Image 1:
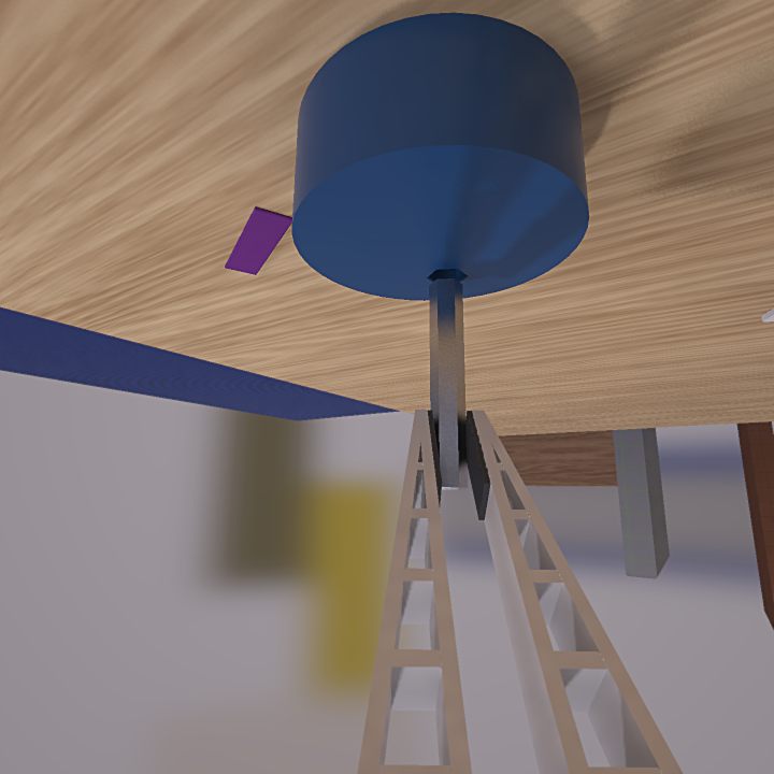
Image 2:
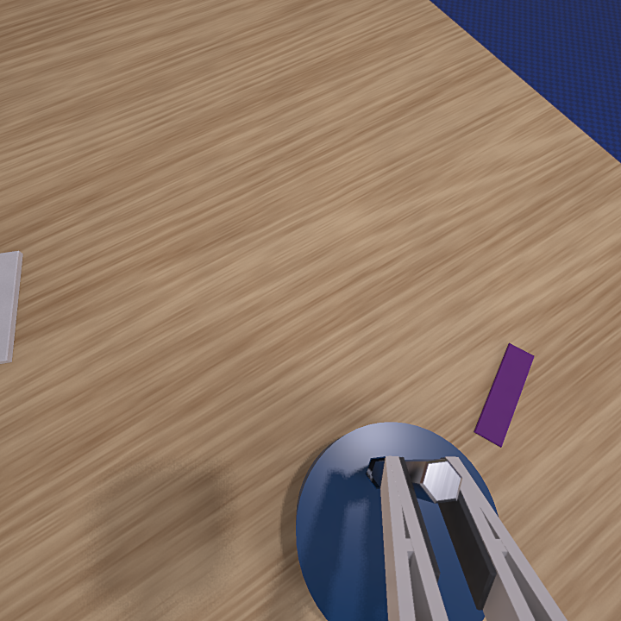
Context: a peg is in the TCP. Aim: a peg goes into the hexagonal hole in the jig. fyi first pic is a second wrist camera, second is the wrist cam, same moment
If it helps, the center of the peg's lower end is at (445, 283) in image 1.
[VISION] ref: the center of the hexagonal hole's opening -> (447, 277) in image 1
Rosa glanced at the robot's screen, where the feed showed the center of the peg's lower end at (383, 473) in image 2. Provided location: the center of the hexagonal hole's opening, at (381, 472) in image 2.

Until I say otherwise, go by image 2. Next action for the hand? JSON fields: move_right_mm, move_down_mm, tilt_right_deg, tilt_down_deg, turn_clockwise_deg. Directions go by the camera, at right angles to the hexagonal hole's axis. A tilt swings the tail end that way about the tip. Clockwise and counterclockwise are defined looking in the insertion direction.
{"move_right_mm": -0.6, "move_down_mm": -0.3, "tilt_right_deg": 0, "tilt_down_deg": 0, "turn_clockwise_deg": 0}
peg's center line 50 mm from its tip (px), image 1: (448, 420)
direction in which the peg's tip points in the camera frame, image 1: [0.01, -0.98, 0.21]
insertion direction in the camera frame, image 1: [0.01, -0.98, 0.21]
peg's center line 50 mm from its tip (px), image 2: (416, 477)
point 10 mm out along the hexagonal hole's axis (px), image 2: (386, 473)
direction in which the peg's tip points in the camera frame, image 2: [-0.03, 0.37, 0.93]
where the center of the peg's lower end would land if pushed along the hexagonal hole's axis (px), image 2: (382, 473)
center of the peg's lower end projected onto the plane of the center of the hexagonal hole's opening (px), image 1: (445, 276)
